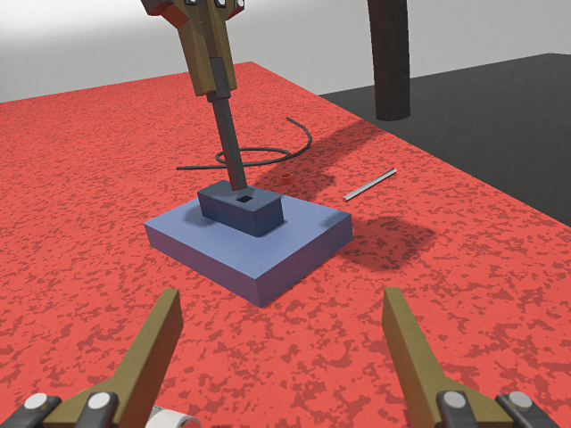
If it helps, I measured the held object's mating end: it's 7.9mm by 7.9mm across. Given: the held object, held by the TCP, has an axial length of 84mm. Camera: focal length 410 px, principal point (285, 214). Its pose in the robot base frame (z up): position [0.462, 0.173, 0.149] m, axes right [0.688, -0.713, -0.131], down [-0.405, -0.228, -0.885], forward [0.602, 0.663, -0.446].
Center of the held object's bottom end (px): (240, 189)
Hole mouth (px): (244, 199)
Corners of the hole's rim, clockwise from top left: (235, 200), (245, 195), (254, 197), (244, 202)
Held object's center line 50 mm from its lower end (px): (222, 113)
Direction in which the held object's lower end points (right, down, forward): [0.20, 0.97, 0.16]
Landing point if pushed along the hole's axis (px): (241, 199)
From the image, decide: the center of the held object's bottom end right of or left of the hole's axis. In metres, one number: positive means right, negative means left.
-0.0019
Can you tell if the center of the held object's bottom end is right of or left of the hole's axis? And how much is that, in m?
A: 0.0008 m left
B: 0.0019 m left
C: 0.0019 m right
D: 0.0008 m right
B
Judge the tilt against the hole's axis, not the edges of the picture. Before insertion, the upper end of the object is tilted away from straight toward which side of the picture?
Left
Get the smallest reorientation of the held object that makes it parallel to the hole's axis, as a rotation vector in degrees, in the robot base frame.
[15, -9, 0]
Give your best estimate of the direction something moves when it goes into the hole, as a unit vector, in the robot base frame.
[0.00, 0.00, -1.00]
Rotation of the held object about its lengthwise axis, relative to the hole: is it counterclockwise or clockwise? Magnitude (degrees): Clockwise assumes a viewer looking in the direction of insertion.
Unclear from this view: probably between 26° clockwise and 13° counterclockwise. A closer look or another angle would help.
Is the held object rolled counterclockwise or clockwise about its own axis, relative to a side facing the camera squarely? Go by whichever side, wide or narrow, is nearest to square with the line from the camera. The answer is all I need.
Counterclockwise
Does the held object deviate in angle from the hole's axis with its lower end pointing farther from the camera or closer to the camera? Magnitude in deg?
Closer, 18°
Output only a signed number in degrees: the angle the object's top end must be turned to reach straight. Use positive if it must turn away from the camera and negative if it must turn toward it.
-18
